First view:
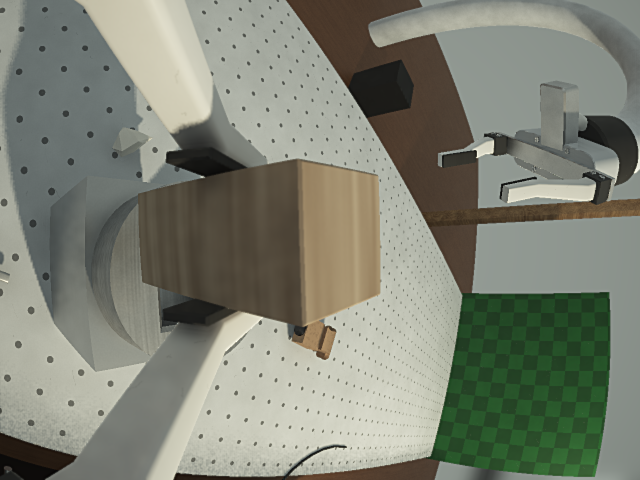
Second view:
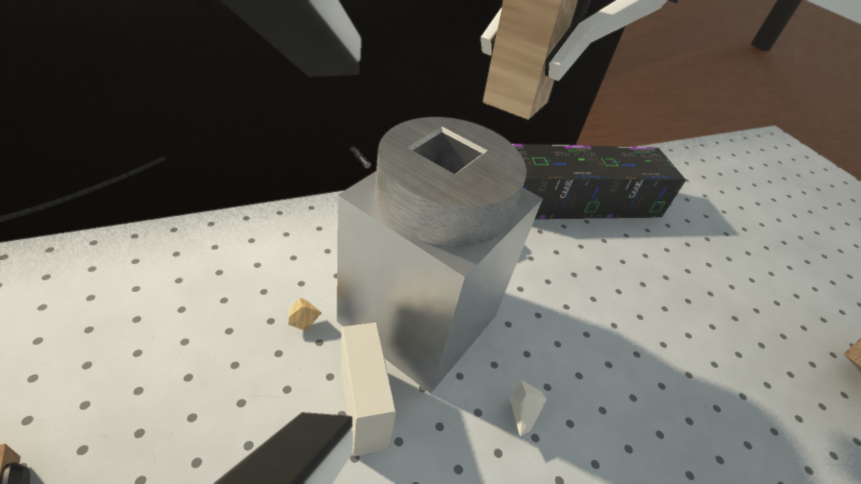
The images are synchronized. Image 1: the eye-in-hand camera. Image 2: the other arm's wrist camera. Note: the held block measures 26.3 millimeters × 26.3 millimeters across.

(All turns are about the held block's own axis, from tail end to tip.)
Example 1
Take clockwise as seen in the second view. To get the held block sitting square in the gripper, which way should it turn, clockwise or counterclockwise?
Clockwise
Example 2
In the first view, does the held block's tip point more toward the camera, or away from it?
Away
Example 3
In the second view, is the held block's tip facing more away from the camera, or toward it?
Away
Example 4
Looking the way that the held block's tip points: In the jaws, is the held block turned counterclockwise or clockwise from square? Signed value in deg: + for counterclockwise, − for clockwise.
4
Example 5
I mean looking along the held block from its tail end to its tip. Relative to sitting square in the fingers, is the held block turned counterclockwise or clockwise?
Counterclockwise
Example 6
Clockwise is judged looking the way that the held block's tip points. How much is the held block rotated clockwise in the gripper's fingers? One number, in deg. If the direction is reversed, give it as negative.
-4
